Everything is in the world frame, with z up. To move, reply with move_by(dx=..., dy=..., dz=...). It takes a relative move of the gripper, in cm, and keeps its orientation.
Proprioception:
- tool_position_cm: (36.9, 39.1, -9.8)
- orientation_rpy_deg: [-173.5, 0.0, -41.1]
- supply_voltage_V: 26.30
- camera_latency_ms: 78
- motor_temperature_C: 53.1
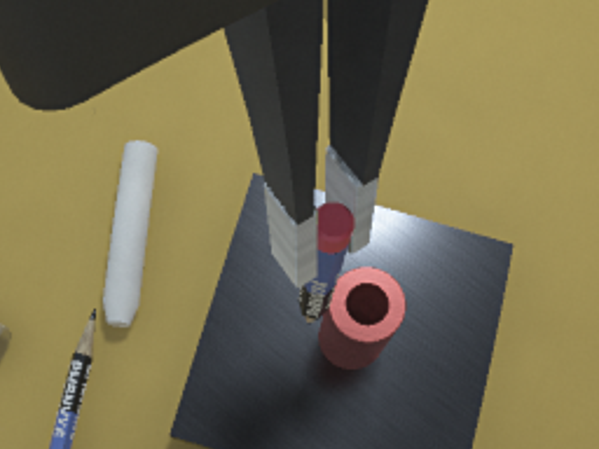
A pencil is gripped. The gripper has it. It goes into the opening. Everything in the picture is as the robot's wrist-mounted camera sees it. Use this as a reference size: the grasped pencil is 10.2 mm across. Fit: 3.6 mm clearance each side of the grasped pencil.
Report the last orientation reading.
[-173.5, 0.0, -41.1]

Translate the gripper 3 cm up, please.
move_by(dx=0.0, dy=0.0, dz=3.0)
